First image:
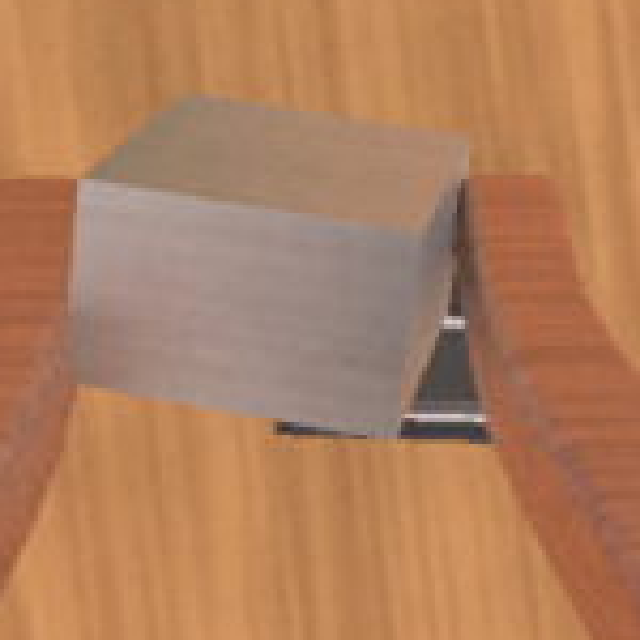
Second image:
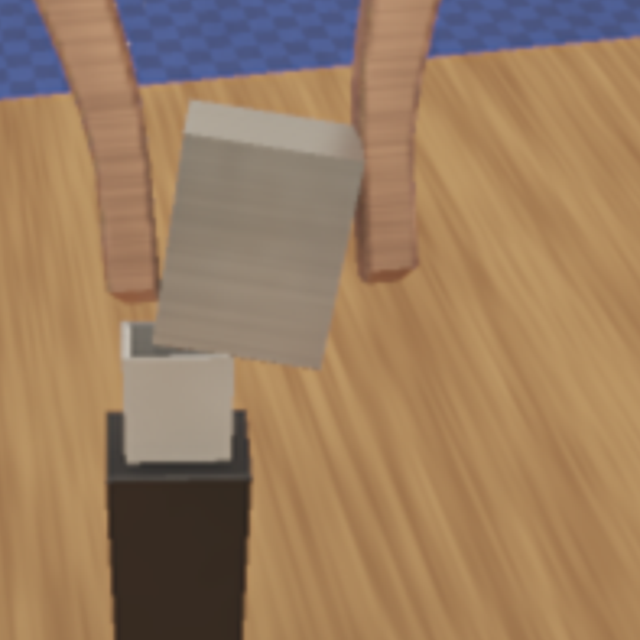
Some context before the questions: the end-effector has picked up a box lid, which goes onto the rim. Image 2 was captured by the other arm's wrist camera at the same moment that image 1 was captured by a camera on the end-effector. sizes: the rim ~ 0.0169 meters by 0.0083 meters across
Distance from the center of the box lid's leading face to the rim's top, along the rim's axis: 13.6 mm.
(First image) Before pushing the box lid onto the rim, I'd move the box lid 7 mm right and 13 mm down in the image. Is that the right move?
Not yet. Tilt the box lid's back end 8.9° right and 15.7° up in the image, pivoting on its leading end. Roll it 6.6° counterclockwise, as seen from its back end. Then make that move, and slide it straight on.

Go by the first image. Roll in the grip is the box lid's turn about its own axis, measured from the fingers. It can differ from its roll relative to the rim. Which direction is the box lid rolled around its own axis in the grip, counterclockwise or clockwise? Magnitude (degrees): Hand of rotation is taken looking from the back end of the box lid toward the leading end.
clockwise, 6.7°
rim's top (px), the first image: (409, 368)
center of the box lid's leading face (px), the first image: (316, 201)
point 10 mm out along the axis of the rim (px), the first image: (412, 373)
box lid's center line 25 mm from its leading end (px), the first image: (252, 289)
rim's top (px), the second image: (177, 339)
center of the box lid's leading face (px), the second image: (237, 334)
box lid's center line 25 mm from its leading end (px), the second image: (268, 165)
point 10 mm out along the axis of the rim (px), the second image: (177, 290)
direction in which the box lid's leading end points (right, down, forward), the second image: [-0.14, 0.90, 0.41]
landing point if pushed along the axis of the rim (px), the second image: (234, 402)
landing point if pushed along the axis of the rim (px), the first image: (319, 207)
